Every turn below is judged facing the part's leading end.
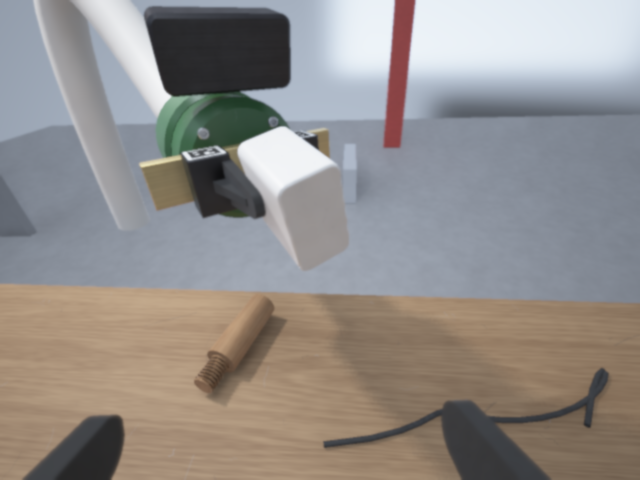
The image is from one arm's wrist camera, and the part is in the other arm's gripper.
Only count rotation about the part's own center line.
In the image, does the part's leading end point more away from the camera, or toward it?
Toward

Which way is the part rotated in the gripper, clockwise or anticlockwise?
Anticlockwise

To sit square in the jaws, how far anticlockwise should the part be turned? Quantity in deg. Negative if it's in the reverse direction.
-12
